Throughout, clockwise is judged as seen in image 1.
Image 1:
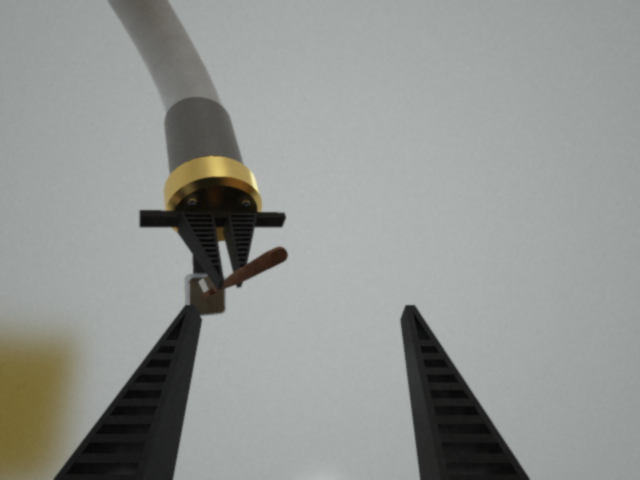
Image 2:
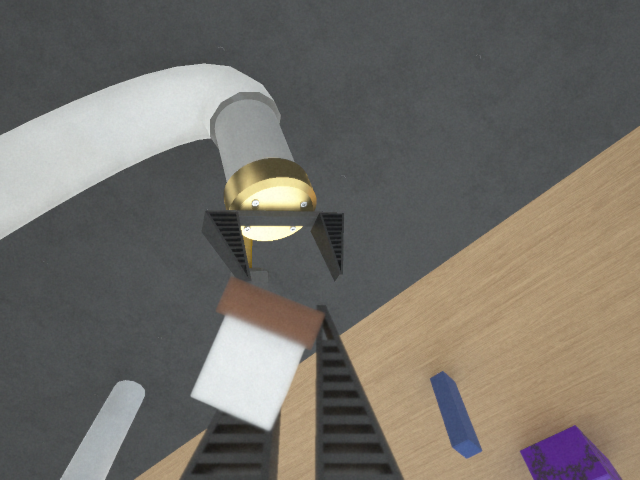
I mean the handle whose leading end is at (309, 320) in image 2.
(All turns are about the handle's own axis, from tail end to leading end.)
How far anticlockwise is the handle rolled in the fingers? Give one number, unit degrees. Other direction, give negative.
21
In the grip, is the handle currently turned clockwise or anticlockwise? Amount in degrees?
21 degrees anticlockwise
